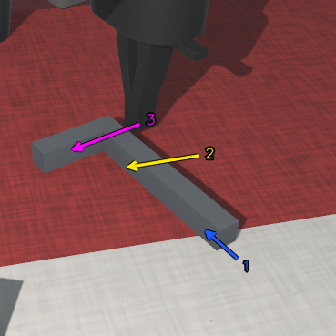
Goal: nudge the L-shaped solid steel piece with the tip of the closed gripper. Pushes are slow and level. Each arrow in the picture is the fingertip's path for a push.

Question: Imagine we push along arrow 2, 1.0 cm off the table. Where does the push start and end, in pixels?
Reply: From (197, 155) to (128, 166)

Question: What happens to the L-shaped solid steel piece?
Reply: It slides along with almost no turn.
